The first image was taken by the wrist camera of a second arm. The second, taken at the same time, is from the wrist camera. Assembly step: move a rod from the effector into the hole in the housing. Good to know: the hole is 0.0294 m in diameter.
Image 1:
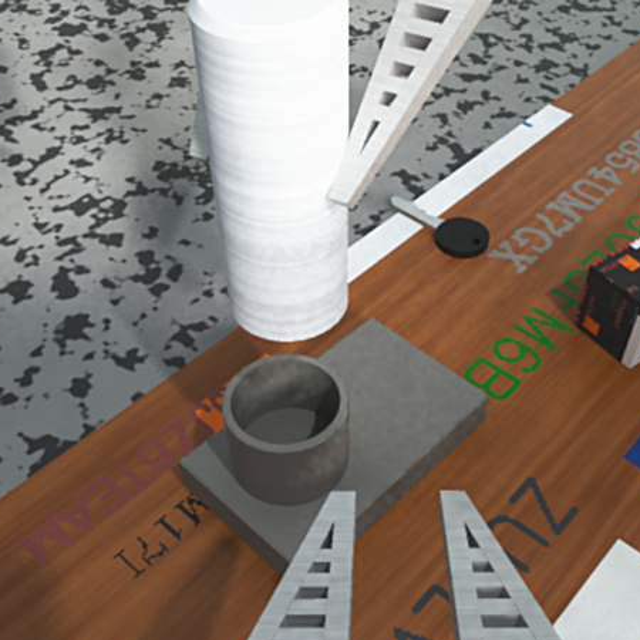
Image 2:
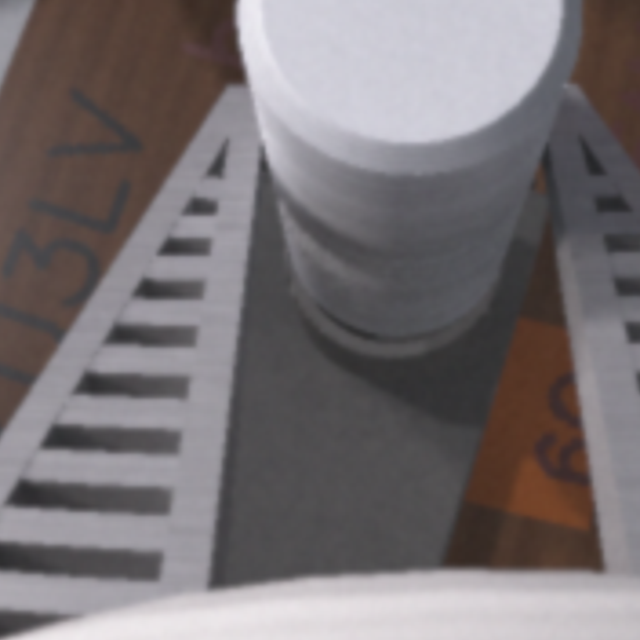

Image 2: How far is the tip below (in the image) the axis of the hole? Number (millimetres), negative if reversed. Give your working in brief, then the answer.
Tip at [397, 232], hole at [394, 250]
Gap along the axis ≈ 31.3 mm
Pushed straight in, it lands at [393, 282]
Its miss has a component of 32.0 px toward the bottom of the picture
Scale that way ≈ 6.32 px/mm
Offset = 32.0 / 6.32 = 5.1 mm
Answer: 5.1
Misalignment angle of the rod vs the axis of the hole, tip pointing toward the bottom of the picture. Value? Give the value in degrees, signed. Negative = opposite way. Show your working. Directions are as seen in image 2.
Tip at [397, 232]
50 mm back along its center line: [404, 107]
If it were straight, that would be at [404, 107]
The difference has a component of 0.0 px toward the bottom of the picture
At about 9.56 px/mm, that's 0.0 / 9.56 = 0.0 mm
Its top leans asin(0.0 / 50) = 0° that way
Answer: 0
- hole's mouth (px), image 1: [285, 400]
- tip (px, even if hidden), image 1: [289, 304]
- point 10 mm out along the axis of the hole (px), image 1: [283, 375]
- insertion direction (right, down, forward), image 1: [-0.02, 0.69, 0.73]
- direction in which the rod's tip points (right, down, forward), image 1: [-0.02, 0.69, 0.73]
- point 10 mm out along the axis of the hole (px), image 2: [395, 234]
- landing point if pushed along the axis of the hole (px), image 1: [295, 387]
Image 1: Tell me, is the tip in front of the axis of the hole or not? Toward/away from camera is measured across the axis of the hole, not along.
no
